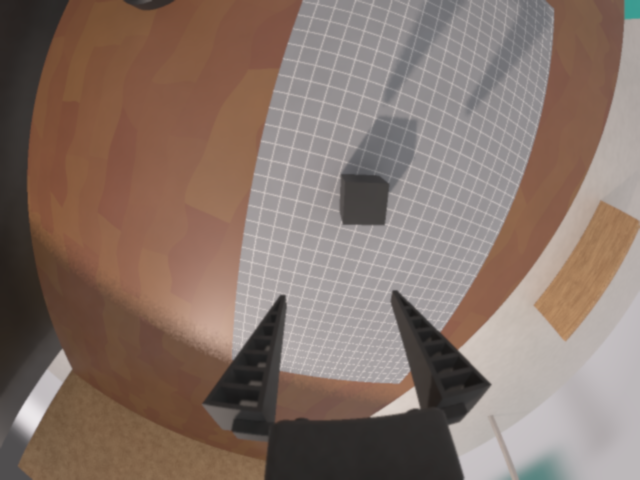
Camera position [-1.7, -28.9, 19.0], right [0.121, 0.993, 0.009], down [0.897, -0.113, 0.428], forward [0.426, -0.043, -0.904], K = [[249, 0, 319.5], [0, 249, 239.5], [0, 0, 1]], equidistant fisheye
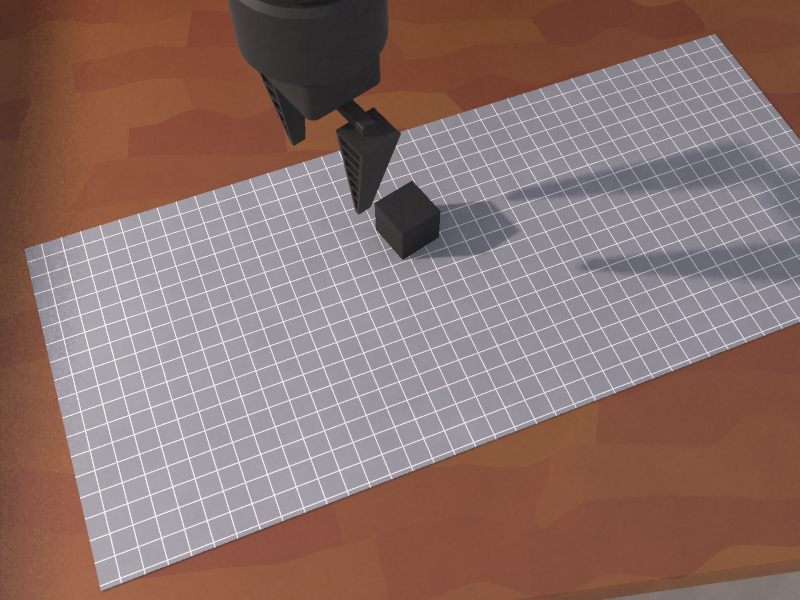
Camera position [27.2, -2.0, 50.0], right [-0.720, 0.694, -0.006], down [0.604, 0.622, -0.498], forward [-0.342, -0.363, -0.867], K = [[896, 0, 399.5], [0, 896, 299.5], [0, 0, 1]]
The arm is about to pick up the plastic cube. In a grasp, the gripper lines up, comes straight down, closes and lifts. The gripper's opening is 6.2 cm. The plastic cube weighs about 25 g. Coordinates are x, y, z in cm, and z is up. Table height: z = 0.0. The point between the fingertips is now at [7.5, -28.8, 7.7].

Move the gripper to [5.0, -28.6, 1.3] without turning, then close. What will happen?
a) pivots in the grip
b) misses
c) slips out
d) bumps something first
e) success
d

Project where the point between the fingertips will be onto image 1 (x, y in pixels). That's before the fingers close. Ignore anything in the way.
[331, 219]

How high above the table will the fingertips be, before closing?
1.3 cm

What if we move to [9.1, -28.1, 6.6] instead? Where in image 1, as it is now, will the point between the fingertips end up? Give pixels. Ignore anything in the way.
[350, 305]

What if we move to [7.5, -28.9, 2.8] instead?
[332, 258]

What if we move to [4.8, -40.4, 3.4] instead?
[181, 246]

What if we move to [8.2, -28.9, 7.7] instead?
[339, 307]

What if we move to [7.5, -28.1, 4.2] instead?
[345, 267]

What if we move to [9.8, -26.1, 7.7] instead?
[383, 320]

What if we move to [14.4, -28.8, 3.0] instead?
[341, 325]
